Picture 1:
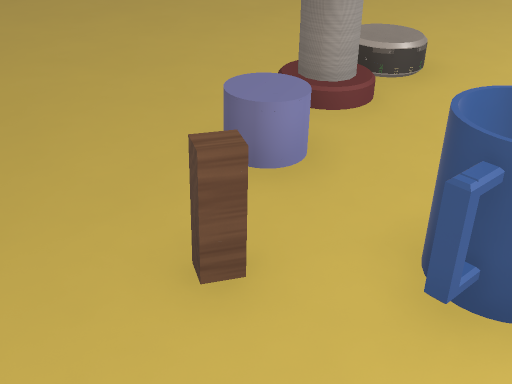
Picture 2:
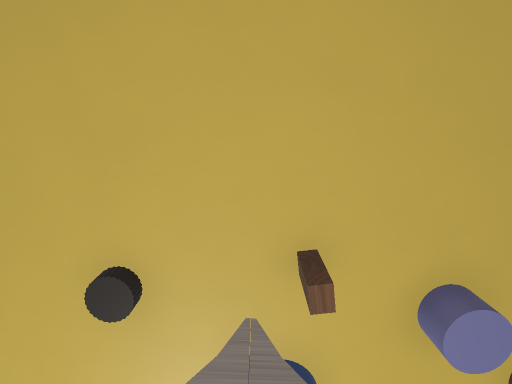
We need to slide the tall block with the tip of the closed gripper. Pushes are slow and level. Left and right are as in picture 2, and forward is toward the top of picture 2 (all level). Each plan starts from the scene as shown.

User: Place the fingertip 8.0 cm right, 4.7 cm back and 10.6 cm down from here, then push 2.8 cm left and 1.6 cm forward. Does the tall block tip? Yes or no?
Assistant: Yes

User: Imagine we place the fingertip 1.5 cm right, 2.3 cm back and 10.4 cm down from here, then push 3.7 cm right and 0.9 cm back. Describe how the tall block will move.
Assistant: It starts to tip over.

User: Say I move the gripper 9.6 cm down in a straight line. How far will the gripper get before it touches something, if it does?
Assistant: All the way
